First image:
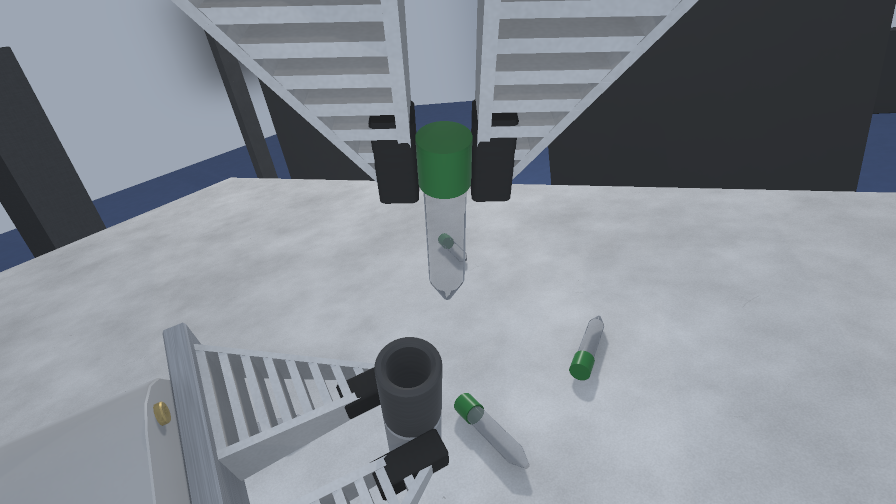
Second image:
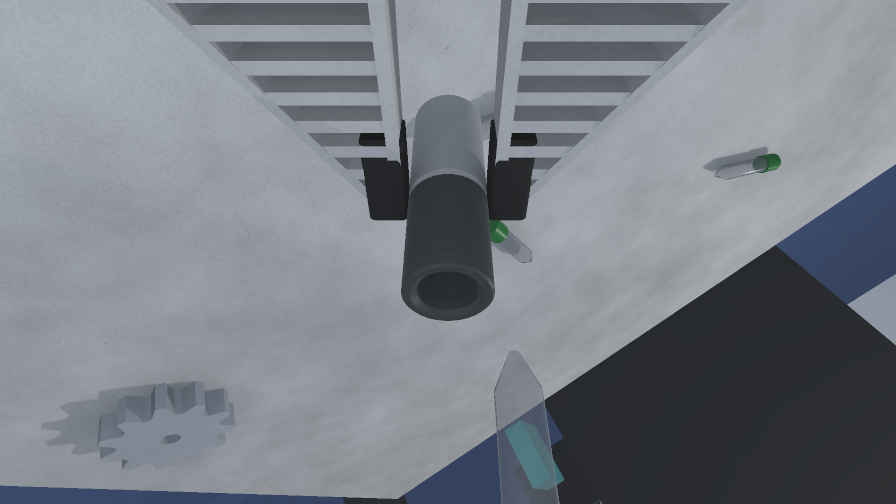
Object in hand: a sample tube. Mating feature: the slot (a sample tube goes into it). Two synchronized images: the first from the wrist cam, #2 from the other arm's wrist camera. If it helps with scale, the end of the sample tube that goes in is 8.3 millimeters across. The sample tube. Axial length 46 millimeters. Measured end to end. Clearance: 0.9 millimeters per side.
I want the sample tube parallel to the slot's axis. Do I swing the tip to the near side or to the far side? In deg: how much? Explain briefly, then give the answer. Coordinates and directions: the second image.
Tip at [514, 353]
20 mm back along its center line: [526, 466]
If it were straight, that would be at [525, 467]
The difference has a component of 1.5 px to the near side
At about 2.19 px/mm, that's 1.5 / 2.19 = 0.7 mm
Its back end leans asin(0.7 / 20) = 2° that way, so its tip points to the far side
So: 2° to the near side
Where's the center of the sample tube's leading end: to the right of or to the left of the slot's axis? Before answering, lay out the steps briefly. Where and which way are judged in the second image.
Tip at [514, 353], slot at [448, 295]
Gap along the axis ≈ 0.9 mm
Pushed straight in, it lands at [513, 349]
Its miss has a component of 62.1 px right
Scale that way ≈ 5.85 px/mm
Offset = 62.1 / 5.85 = 10.6 mm
So: right
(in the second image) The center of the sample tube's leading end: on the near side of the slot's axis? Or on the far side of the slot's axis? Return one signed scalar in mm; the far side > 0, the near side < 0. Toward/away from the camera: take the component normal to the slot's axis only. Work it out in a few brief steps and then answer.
The second image: tip at [514, 353], slot at [448, 295]
The first image: tip at [447, 296], slot at [408, 364]
Let g be the gap along the axis, d the offset away from the second image's camera, and s the offset to the right in the second image
s ≈ 10.6 mm
In the second image it looks 10.5 mm out along the axis: 0.8 g + 0.6 d - 0.05 s = 10.5
In the first image it looks 10.8 mm across the axis (right is positive): 0.9 d - 0.44 s = 10.8
Solving: g = 0.9 mm, d = 17.2 mm
So: +17.2
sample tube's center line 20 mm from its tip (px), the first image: [446, 239]
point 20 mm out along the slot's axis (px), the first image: [403, 310]
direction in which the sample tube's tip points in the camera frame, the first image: [0.01, 0.67, 0.74]
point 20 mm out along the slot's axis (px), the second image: [448, 418]
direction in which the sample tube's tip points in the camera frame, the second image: [0.00, -0.72, 0.69]
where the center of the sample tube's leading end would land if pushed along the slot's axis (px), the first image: [447, 298]
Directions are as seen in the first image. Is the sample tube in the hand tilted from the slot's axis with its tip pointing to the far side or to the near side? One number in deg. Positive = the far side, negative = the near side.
+1
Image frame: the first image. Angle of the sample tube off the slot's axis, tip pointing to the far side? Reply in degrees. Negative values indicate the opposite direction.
+1
